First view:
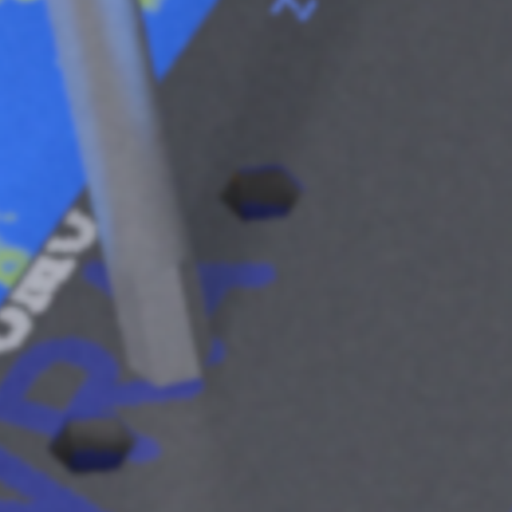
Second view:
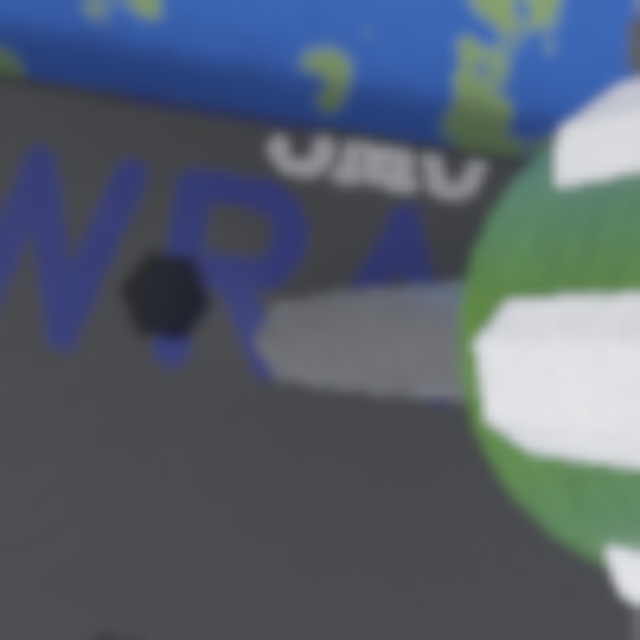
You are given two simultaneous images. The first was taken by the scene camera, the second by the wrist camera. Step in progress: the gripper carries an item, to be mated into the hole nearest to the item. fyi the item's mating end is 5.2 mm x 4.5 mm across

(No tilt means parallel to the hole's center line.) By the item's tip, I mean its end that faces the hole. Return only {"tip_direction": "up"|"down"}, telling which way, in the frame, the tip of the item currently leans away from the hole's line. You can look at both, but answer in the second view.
{"tip_direction": "down"}
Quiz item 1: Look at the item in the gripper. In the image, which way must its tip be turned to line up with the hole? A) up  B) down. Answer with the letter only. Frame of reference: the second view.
A
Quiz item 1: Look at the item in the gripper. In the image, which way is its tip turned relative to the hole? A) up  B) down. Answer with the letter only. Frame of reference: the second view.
B
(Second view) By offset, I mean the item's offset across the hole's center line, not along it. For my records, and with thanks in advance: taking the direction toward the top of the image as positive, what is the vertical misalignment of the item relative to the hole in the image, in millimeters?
-2.7 mm
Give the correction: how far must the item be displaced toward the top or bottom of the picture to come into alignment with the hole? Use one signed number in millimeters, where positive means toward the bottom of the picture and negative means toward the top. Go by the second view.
-2.7 mm
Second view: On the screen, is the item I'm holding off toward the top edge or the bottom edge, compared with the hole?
bottom
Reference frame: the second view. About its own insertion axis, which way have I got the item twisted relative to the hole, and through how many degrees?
Counterclockwise, through 8.4 degrees.
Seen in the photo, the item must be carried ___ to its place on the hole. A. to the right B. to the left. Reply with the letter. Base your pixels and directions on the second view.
B
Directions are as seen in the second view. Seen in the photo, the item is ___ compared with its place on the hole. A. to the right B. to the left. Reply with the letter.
A
